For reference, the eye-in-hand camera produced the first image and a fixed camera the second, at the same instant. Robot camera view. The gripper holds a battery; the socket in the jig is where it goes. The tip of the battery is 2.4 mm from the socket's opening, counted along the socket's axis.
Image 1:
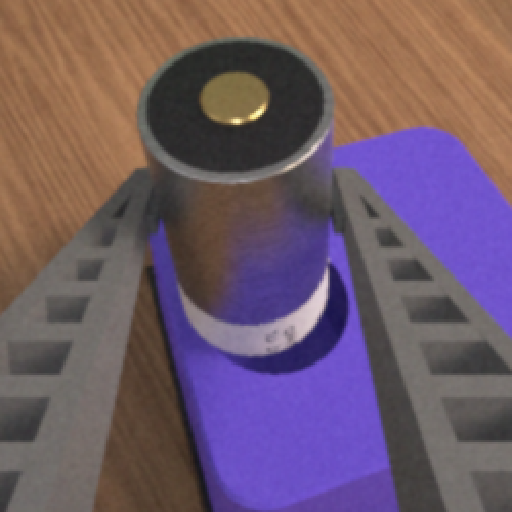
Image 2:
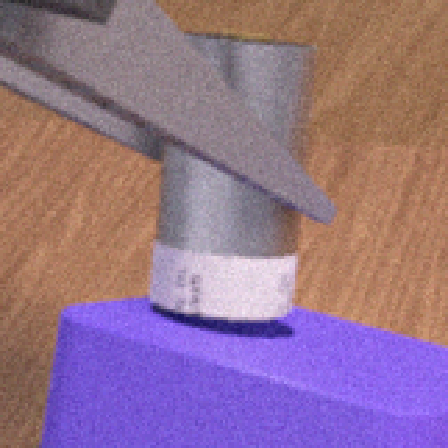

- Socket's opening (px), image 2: [222, 319]
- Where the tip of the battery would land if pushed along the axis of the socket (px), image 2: [218, 315]
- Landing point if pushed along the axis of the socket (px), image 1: [254, 290]
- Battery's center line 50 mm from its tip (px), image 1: [239, 143]
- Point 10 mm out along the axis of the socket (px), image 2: [230, 277]
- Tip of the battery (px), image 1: [254, 284]
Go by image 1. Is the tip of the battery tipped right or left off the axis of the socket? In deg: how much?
Right, 3°
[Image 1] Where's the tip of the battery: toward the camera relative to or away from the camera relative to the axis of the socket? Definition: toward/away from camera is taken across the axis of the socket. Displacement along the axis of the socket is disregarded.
Away
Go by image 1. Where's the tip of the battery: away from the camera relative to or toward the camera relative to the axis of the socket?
Away
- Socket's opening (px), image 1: [273, 300]
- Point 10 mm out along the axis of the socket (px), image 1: [273, 274]
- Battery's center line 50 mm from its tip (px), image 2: [240, 88]
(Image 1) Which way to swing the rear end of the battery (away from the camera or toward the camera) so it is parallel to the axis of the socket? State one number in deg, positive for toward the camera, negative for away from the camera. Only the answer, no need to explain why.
-4
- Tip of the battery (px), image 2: [220, 305]
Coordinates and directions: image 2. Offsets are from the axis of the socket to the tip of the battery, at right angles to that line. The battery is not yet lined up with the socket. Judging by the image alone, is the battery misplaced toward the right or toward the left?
Toward the left
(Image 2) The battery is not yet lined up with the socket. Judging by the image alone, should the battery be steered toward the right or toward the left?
Toward the right
